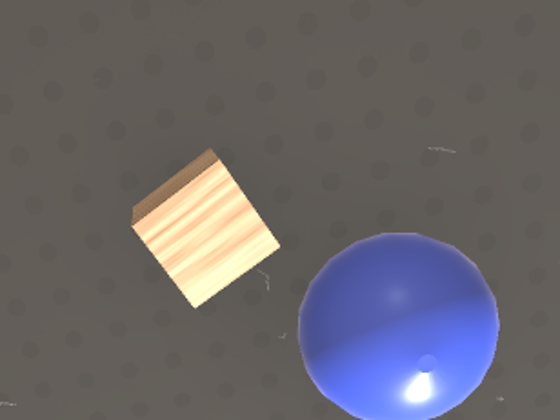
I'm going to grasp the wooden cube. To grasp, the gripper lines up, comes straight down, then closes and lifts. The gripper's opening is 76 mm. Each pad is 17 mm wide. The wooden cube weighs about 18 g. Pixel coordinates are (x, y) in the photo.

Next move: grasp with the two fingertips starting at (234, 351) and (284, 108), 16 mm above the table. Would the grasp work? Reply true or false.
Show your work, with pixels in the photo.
Way in: clear.
The fingers overlap it by 15 mm from their tips.
They meet a corner or a slope.
That's too steep for friction to hold.
Answer: false
